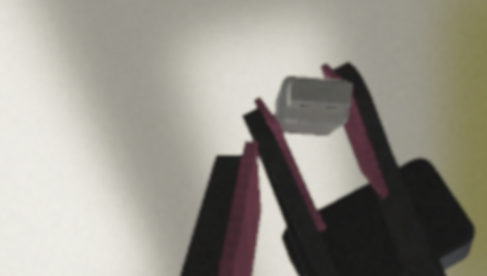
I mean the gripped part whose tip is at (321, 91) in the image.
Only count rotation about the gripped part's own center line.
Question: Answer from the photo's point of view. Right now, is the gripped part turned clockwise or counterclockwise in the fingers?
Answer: Clockwise
